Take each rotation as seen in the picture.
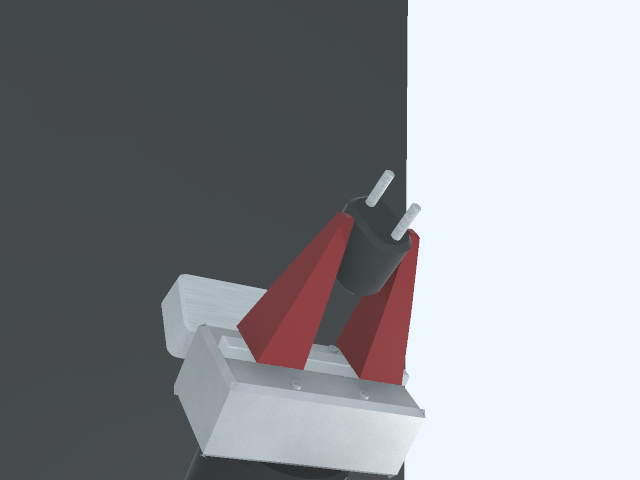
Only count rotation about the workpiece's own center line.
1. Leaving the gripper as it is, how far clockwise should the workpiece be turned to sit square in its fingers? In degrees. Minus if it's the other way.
+23
